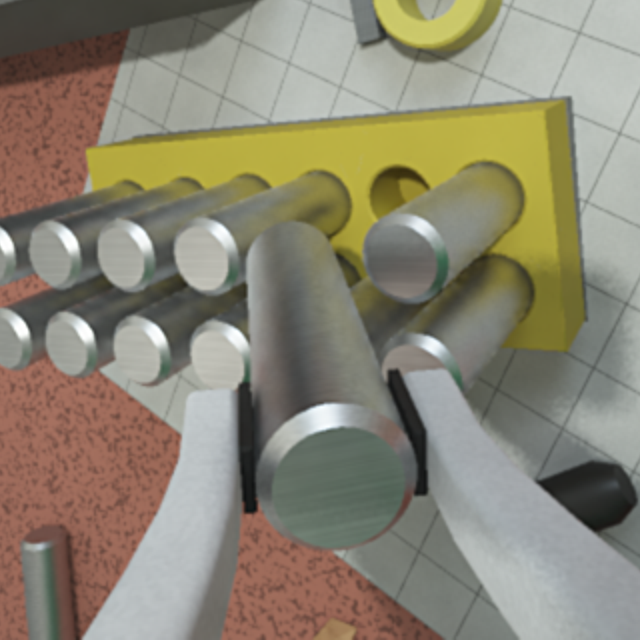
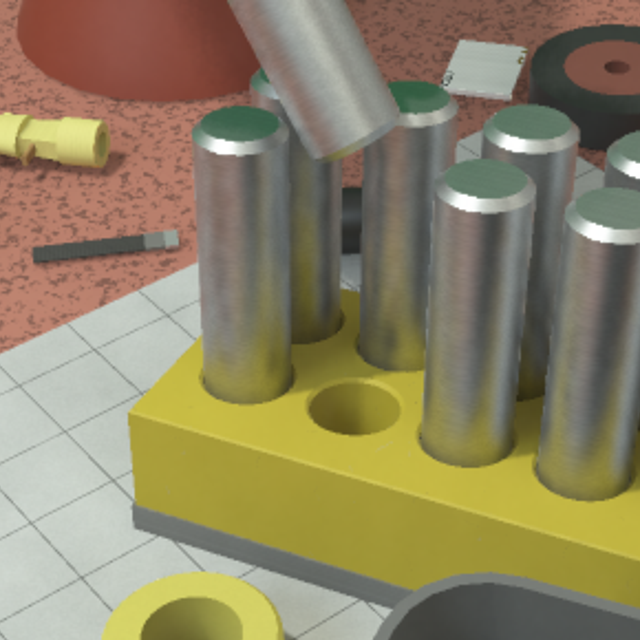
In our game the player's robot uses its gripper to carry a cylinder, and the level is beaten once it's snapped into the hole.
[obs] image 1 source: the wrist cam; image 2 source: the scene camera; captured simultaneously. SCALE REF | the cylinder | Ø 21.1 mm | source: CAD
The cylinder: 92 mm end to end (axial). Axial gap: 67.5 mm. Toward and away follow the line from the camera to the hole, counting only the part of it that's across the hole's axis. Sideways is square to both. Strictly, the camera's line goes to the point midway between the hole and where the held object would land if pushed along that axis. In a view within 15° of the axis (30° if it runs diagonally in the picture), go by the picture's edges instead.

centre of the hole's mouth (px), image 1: (399, 200)
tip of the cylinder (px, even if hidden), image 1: (290, 261)
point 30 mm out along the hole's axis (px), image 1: (357, 224)
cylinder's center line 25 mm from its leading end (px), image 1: (298, 298)
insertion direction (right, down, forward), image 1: [0.48, -0.17, 0.86]
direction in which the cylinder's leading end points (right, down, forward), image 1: [-0.09, -0.19, 0.98]
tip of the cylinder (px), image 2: (359, 143)
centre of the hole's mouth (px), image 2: (354, 405)
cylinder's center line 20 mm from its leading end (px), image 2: (314, 56)
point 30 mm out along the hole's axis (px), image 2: (357, 296)
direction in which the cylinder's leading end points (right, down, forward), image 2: [0.47, 0.83, 0.31]
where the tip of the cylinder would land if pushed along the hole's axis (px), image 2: (354, 405)
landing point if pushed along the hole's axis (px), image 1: (399, 200)
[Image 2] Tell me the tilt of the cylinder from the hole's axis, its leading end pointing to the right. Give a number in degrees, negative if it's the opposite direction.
29
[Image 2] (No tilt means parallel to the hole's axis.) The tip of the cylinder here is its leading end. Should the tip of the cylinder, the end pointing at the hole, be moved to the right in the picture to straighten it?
No
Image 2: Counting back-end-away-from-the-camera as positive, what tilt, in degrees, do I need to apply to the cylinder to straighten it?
-20 degrees
